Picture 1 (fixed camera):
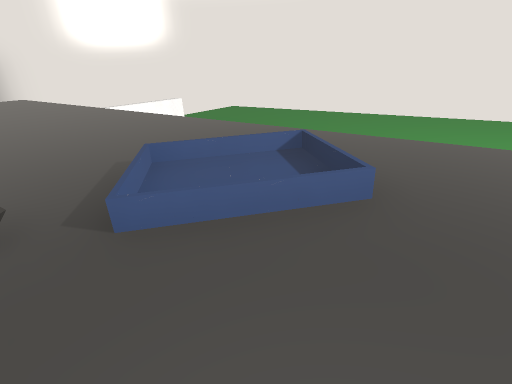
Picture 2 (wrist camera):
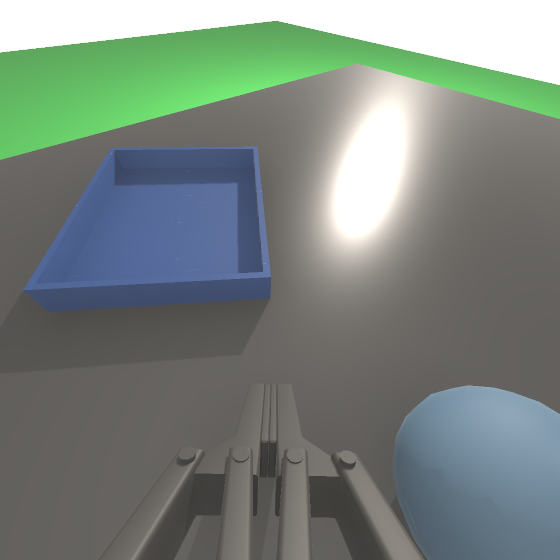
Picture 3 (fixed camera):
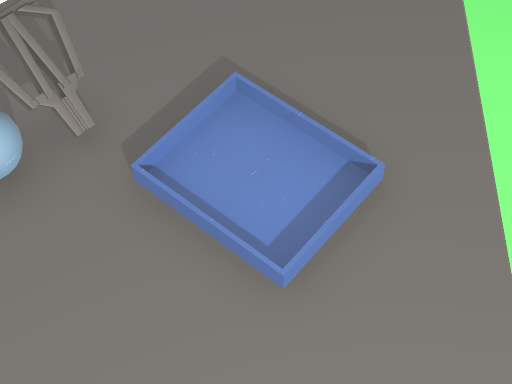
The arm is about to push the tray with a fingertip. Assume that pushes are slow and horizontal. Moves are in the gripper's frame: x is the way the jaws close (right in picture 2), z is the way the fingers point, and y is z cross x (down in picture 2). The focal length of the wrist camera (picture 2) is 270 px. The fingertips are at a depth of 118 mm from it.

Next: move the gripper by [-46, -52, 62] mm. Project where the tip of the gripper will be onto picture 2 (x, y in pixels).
[201, 258]

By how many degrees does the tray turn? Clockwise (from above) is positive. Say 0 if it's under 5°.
0
